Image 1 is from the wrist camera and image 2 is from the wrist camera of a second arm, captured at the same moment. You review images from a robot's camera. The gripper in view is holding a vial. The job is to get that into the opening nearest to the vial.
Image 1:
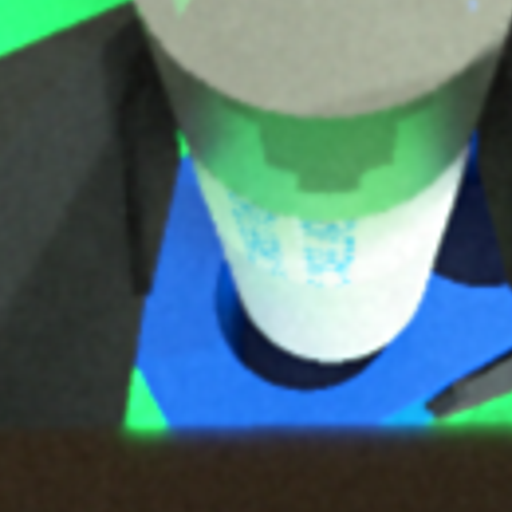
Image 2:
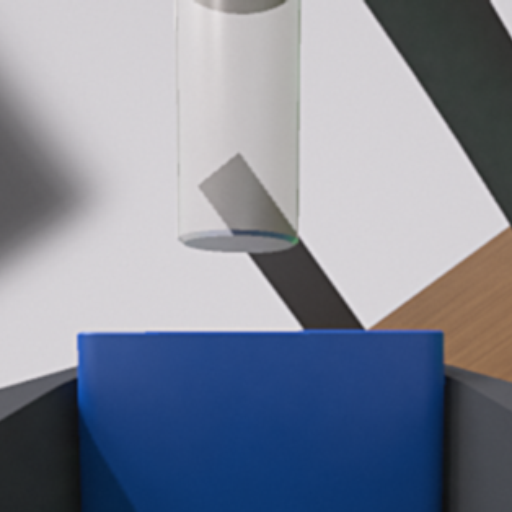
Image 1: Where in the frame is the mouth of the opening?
[307, 296]
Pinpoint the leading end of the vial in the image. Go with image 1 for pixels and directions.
[330, 265]
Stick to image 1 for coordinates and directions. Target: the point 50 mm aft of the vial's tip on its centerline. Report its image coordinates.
[329, 176]
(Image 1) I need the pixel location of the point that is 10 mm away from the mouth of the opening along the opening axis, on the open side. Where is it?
[304, 286]
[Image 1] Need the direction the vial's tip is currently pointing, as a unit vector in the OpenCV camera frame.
[0.01, 0.34, 0.94]
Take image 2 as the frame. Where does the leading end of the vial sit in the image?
[238, 245]
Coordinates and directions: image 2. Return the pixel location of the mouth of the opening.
[244, 340]
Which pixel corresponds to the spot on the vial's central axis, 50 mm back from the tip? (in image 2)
[238, 15]
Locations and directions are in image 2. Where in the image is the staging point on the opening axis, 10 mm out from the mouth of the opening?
[244, 298]
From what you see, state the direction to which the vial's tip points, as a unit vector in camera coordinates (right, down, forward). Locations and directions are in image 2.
[0.00, 1.00, 0.10]
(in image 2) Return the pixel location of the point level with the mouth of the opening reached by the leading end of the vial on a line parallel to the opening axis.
[239, 339]
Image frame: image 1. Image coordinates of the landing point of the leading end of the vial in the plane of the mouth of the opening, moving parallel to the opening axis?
[334, 289]
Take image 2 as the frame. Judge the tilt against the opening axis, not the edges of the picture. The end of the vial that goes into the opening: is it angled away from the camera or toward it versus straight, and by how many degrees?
Away from the camera, 2°
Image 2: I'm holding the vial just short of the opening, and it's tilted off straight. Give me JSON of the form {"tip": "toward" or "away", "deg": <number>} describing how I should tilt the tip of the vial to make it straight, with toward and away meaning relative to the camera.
{"tip": "toward", "deg": 2}
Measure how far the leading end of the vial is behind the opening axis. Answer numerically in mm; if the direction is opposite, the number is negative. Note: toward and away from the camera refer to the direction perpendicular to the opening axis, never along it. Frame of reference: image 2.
-4
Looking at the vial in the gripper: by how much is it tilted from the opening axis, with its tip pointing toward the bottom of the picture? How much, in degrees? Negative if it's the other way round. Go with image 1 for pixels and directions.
1
